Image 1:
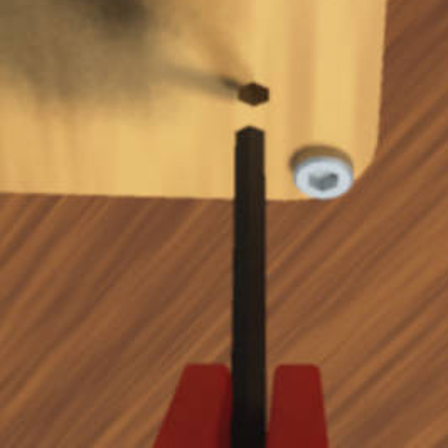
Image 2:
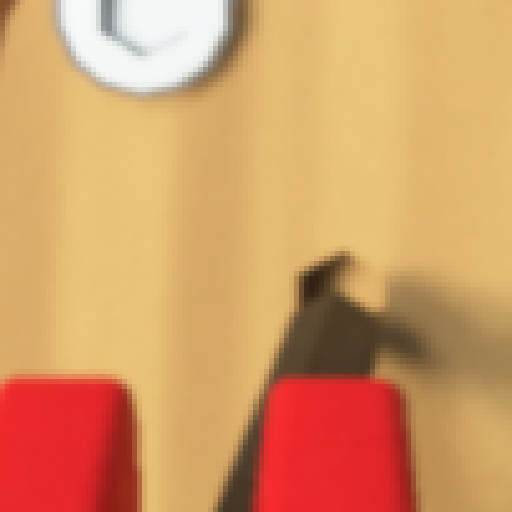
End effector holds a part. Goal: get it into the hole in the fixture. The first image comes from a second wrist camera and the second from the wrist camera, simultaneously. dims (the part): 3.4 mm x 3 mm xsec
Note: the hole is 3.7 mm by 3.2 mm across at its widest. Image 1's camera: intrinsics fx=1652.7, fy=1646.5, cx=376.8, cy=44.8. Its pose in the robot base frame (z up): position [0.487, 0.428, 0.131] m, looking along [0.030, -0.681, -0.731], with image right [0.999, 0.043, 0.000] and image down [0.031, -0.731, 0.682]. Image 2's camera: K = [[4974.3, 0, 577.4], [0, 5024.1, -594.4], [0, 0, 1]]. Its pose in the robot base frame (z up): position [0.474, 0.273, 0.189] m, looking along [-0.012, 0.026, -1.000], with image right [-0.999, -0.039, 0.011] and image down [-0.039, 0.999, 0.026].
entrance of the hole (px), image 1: (253, 94)
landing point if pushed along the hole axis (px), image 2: (341, 301)
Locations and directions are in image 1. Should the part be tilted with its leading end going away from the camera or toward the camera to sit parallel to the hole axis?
toward
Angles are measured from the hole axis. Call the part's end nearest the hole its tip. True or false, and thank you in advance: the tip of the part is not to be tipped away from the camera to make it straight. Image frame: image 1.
True
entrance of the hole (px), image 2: (340, 301)
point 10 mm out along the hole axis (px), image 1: (247, 166)
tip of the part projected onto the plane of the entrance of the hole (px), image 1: (253, 94)
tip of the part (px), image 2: (335, 336)
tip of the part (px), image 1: (250, 135)
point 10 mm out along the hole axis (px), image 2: (330, 362)
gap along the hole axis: 5.8 mm
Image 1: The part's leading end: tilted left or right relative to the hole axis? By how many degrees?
3° left
